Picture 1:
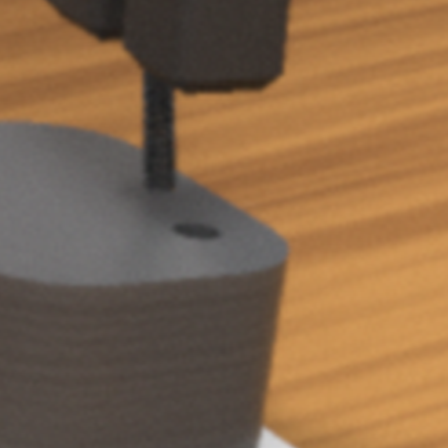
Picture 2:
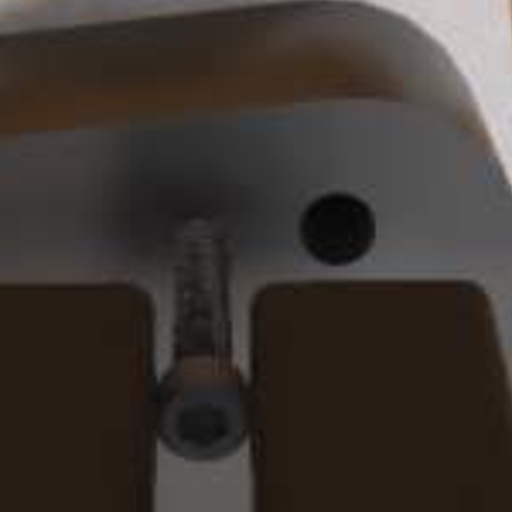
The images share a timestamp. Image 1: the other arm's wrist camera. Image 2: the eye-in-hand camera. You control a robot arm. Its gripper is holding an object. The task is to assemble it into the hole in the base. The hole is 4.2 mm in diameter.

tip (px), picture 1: [159, 188]
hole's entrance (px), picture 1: [196, 231]
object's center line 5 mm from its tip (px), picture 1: [159, 135]
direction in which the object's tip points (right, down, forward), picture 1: [-0.05, 0.95, 0.32]
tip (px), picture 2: [201, 243]
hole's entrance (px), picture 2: [337, 229]
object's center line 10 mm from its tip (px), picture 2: [202, 339]
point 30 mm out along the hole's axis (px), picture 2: [393, 468]
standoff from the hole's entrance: 1 mm
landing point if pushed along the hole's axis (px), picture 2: [200, 234]
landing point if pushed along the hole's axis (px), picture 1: [157, 202]
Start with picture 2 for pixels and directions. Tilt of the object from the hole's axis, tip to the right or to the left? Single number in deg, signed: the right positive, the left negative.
3
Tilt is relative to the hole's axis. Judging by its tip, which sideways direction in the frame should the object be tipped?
Left
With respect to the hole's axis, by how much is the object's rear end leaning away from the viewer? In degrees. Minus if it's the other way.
8
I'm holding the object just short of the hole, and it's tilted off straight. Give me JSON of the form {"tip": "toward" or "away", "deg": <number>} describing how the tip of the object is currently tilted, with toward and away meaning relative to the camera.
{"tip": "toward", "deg": 8}
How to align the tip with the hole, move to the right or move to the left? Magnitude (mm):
right, 7 mm
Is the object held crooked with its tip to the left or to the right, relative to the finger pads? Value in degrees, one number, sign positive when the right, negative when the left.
0
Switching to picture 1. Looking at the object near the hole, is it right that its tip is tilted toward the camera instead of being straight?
No
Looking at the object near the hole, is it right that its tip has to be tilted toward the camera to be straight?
Yes
